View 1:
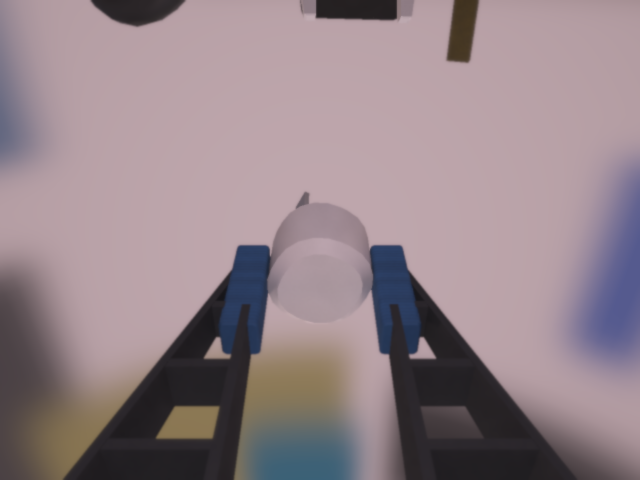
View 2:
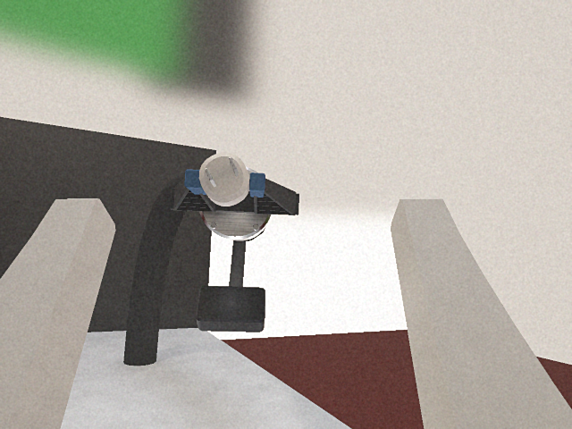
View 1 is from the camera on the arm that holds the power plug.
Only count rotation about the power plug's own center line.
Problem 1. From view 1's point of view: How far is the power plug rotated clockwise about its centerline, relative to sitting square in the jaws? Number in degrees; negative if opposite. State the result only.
28
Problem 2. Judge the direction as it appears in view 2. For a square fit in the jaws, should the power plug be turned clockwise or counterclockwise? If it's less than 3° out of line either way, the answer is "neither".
Clockwise
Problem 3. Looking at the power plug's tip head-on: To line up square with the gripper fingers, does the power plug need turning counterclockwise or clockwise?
Clockwise
